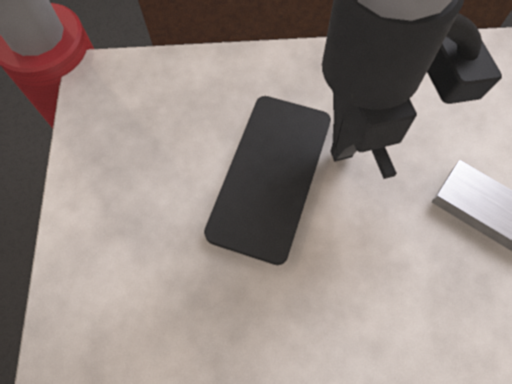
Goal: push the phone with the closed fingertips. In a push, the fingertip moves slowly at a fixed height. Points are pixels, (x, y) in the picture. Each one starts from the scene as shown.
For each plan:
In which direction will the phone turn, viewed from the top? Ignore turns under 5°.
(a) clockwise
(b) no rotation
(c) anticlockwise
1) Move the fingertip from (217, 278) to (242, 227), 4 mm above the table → b
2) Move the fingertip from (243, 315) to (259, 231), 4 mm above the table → b
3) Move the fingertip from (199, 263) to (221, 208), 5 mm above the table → a
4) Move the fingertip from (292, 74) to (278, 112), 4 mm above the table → b
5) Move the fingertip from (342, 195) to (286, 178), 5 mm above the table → b
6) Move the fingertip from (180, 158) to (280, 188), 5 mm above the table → c
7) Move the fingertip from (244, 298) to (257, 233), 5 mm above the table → b
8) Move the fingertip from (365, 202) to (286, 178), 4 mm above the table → b
